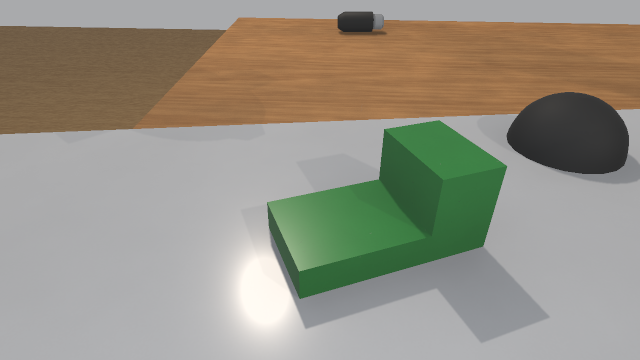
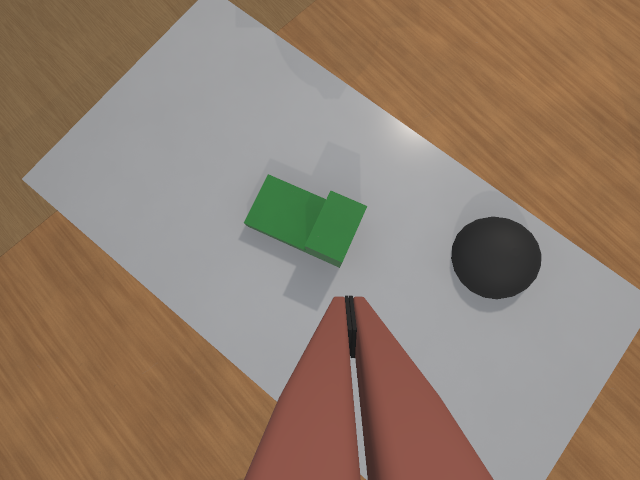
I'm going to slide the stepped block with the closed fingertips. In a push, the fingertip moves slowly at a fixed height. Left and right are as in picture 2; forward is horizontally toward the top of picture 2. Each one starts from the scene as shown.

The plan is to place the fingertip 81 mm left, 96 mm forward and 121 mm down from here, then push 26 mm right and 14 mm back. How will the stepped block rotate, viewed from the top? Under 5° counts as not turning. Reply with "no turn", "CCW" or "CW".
no turn

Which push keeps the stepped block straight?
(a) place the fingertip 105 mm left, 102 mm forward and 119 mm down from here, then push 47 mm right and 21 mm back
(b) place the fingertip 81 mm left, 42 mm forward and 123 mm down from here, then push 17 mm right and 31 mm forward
(a)

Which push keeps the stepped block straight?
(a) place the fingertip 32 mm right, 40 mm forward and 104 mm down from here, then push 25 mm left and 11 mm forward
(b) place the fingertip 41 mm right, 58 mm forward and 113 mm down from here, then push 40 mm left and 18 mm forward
(a)

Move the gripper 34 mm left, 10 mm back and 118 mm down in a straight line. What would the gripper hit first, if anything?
Nothing
